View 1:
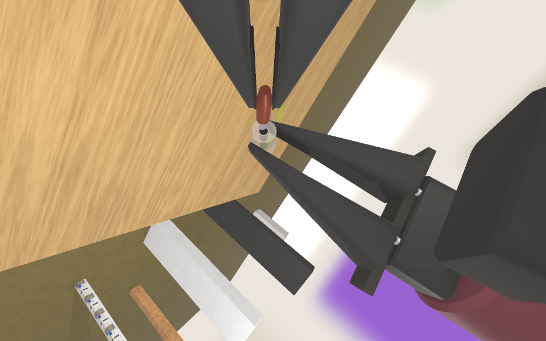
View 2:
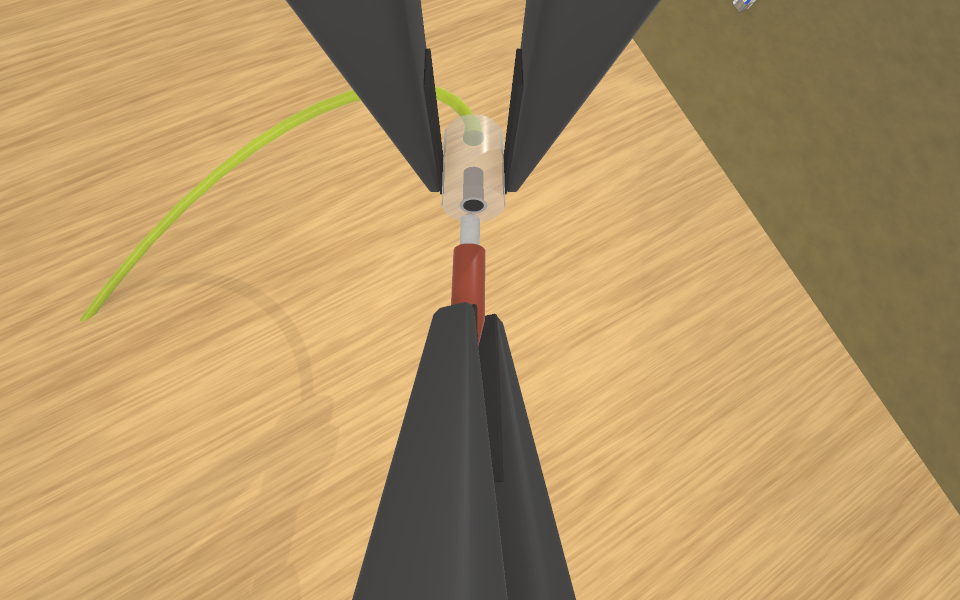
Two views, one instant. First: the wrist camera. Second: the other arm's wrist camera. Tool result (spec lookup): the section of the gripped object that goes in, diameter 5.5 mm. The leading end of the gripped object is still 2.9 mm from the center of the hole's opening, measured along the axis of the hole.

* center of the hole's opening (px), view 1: x=263, y=131
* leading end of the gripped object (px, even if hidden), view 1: x=262, y=126
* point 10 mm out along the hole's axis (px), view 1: x=263, y=123
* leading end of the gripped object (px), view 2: x=470, y=217
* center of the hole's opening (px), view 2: x=473, y=205
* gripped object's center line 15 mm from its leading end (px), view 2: x=469, y=264
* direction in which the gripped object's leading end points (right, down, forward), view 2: [0.02, -0.93, 0.37]
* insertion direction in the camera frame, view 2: [0.00, -0.94, 0.33]
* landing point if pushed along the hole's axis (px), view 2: x=470, y=208
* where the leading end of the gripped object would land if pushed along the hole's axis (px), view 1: x=262, y=128
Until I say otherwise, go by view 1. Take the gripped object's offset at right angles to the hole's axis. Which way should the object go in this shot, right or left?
It should go right.
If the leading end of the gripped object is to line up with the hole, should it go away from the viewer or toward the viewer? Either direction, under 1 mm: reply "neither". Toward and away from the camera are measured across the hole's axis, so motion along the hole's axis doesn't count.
toward
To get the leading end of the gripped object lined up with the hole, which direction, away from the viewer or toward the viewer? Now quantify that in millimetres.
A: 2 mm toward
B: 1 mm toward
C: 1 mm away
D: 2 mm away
A
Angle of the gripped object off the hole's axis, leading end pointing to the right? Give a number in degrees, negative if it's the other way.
-2
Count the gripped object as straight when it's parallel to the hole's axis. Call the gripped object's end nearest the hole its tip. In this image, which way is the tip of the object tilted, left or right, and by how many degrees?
Left, 2 degrees
